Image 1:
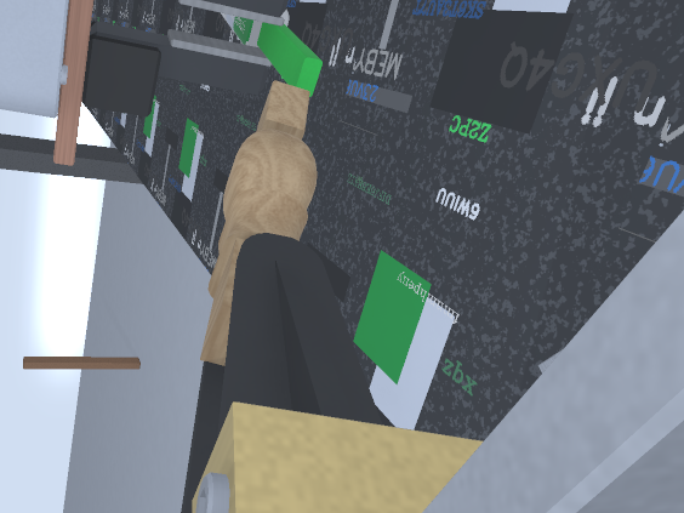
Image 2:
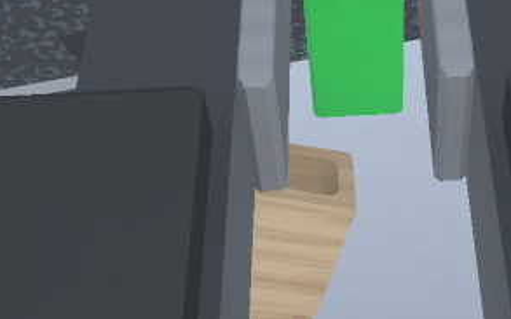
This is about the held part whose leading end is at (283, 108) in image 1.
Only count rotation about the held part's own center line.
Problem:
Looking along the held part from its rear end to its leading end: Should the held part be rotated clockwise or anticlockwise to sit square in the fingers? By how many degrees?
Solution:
1° anticlockwise
